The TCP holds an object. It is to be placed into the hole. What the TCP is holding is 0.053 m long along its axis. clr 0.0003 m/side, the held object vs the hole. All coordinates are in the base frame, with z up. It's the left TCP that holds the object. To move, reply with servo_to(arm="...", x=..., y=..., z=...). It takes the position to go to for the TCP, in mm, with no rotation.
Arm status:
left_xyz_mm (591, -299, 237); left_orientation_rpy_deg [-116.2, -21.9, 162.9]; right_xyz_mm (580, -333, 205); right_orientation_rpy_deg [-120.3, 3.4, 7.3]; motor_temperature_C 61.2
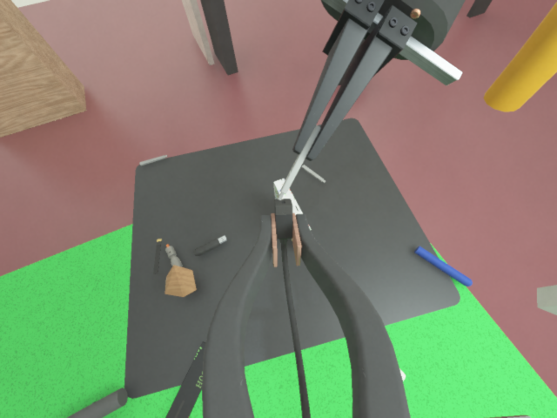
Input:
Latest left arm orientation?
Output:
[-116.2, -21.9, 162.9]
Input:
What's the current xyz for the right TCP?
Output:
(580, -333, 205)
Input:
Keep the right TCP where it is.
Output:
servo_to(arm="right", x=580, y=-333, z=205)
